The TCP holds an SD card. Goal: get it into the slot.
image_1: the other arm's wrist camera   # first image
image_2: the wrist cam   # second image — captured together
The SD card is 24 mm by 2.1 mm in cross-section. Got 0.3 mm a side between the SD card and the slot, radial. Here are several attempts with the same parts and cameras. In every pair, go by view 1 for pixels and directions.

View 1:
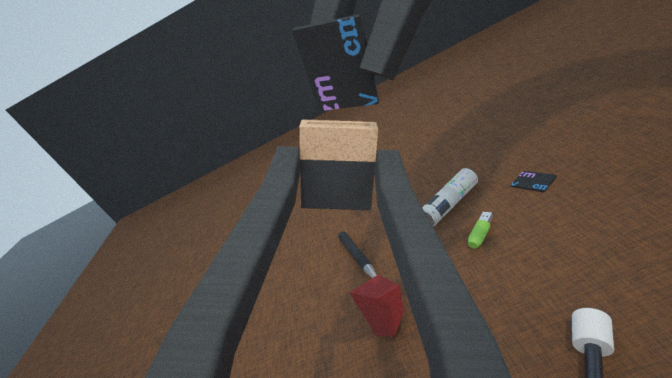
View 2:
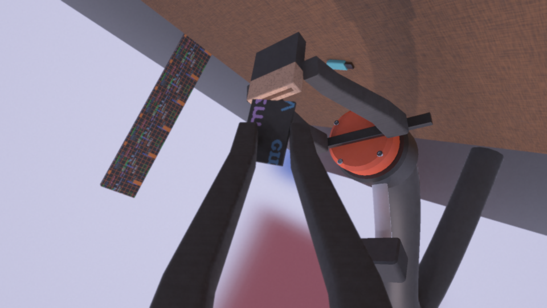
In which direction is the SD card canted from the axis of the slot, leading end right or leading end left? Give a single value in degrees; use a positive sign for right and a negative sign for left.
16
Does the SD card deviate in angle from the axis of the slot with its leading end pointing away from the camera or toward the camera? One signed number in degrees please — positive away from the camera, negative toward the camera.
13
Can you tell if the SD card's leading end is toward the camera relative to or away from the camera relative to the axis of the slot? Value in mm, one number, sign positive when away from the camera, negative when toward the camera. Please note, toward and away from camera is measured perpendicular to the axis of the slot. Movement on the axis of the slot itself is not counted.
2.8
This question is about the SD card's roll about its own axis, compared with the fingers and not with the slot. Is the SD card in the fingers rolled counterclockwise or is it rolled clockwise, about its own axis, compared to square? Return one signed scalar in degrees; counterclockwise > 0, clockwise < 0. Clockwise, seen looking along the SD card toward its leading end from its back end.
25
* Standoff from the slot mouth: 6.1 mm

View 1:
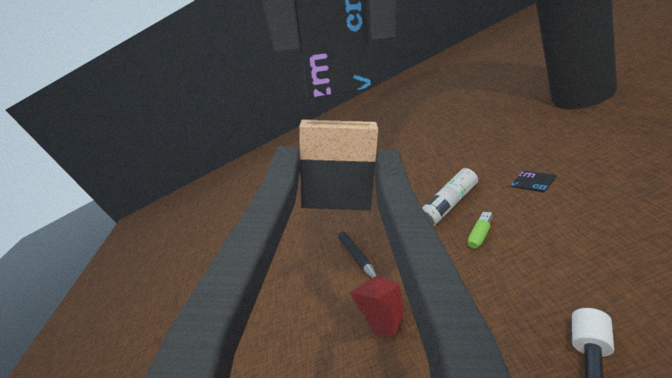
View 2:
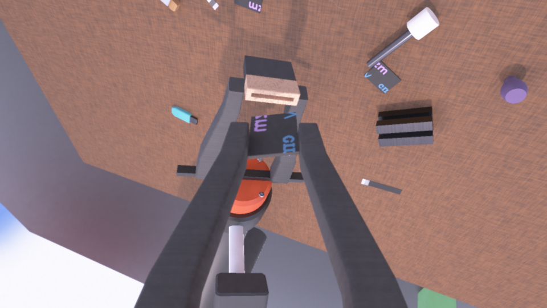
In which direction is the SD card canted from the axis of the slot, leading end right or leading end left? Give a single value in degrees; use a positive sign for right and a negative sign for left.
7
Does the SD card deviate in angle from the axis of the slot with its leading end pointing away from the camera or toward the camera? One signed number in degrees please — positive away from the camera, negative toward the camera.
-3
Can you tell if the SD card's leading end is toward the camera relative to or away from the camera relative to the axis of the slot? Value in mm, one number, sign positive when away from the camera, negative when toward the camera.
-3.0
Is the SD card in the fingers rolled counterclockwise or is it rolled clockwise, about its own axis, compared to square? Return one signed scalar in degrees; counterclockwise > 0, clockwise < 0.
8
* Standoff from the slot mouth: 12.7 mm

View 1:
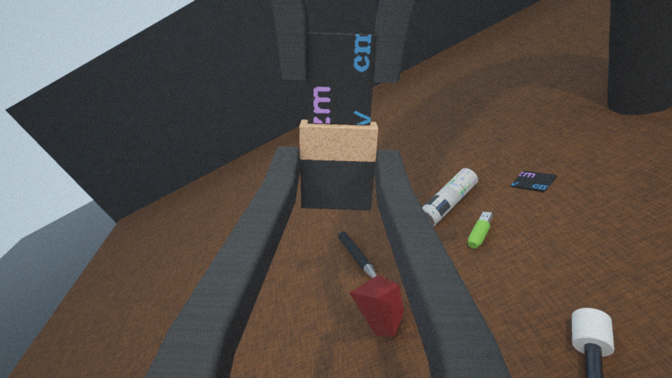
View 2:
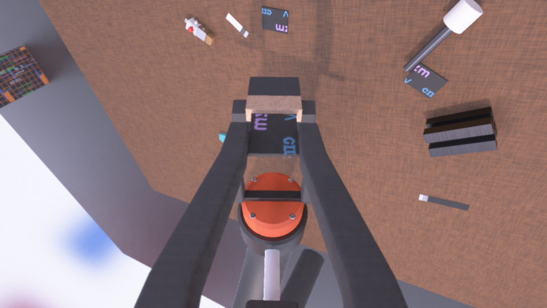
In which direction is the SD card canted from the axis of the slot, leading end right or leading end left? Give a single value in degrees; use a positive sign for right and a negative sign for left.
0
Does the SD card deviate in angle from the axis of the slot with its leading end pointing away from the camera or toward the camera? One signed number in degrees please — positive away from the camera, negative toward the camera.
0
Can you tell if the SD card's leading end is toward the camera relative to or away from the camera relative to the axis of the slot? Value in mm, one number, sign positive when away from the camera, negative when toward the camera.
0.0
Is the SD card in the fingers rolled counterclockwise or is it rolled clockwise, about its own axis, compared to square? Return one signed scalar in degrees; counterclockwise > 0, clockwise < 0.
0
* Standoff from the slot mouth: 0.2 mm

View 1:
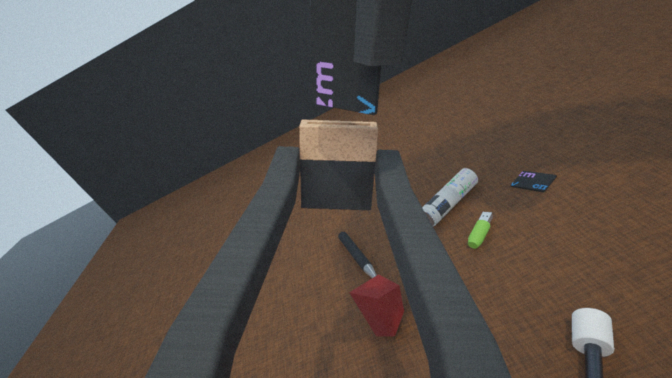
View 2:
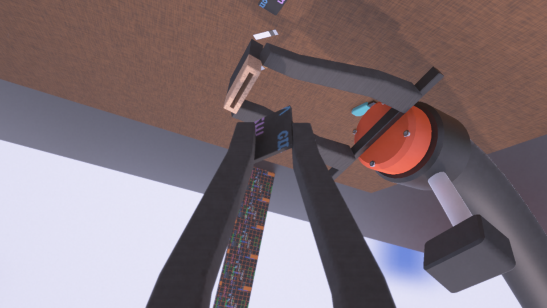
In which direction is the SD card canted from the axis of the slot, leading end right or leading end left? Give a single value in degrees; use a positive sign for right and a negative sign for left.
0
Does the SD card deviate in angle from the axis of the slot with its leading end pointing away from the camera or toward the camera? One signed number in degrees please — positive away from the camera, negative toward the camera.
0
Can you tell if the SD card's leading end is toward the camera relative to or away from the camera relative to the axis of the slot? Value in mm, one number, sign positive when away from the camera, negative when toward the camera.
-18.3
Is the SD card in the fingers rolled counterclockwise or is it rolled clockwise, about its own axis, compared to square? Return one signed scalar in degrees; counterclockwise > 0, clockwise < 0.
30
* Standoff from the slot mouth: 11.1 mm

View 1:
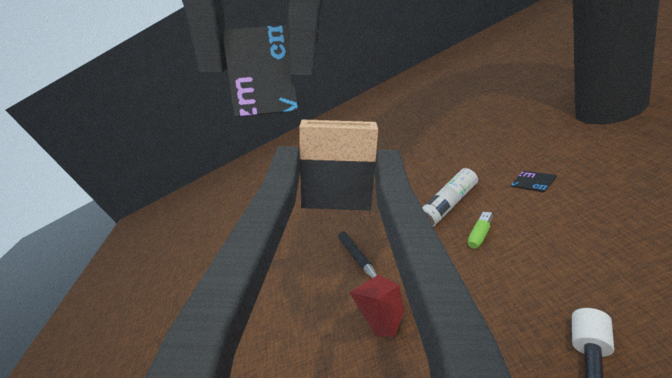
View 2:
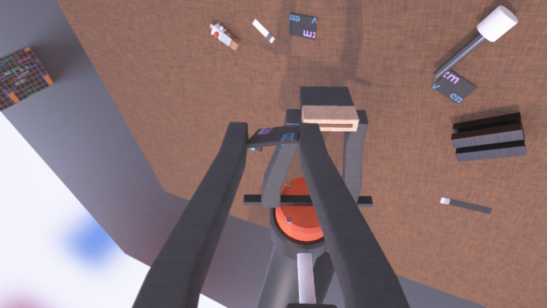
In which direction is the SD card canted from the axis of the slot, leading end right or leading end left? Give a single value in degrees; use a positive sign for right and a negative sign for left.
6
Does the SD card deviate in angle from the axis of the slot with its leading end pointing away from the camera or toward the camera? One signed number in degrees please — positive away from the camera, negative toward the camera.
-24
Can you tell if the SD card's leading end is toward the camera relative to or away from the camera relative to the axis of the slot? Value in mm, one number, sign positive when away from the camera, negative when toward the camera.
2.9
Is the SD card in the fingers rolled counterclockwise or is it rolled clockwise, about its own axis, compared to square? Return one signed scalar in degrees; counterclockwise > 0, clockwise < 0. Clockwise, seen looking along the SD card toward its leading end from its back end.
9
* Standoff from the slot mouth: 3.0 mm

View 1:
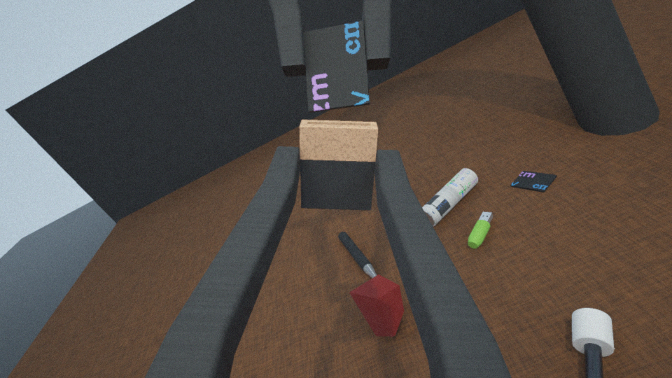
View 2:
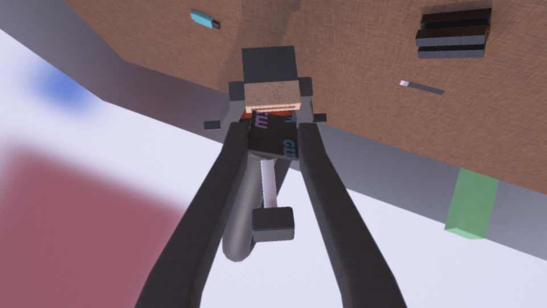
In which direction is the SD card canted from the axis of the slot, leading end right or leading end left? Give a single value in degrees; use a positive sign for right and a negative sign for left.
6
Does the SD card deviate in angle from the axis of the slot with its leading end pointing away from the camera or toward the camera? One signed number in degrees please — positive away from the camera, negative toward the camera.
-32
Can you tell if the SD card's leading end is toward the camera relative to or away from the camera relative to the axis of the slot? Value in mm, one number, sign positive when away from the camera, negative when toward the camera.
2.3
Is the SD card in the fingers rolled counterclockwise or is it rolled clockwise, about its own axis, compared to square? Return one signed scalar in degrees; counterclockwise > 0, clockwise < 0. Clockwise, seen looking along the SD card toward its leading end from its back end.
-12
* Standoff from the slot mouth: 5.5 mm
